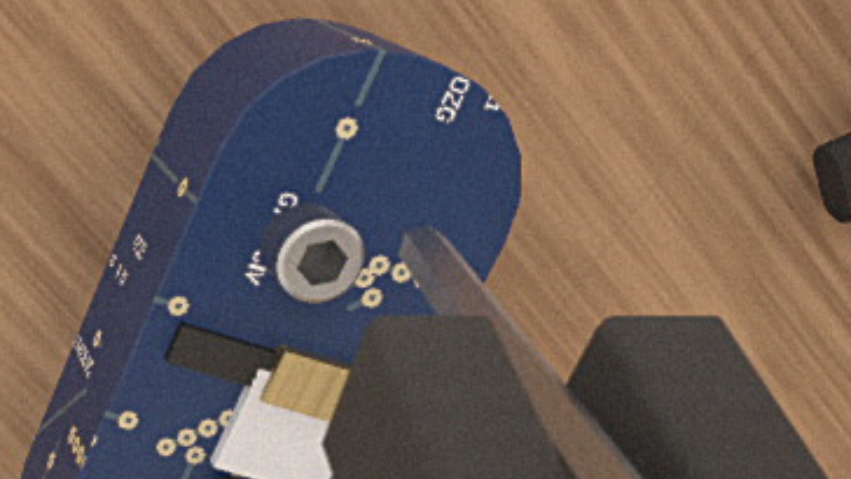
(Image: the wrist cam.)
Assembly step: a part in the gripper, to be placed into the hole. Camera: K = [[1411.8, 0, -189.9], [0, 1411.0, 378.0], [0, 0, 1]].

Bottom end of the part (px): [422, 246]
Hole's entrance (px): [322, 263]
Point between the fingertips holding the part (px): [511, 381]
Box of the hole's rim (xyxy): [298, 240, 347, 285]
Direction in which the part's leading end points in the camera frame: [0.24, -0.31, 0.92]
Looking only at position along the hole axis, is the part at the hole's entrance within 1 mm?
No
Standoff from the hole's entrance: 6 mm
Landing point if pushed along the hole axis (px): [393, 225]
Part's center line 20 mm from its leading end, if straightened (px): [543, 338]
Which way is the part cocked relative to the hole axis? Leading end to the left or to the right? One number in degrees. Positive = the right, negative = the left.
14
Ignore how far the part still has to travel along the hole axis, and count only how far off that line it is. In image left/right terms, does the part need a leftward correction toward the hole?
Yes
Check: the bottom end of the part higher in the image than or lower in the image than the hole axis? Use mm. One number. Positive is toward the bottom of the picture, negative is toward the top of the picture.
-3
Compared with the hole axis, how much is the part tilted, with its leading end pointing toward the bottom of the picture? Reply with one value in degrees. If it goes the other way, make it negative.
4
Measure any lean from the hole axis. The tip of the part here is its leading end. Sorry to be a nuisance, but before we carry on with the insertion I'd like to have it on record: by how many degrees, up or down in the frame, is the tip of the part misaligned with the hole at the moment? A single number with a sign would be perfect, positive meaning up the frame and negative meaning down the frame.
-4°
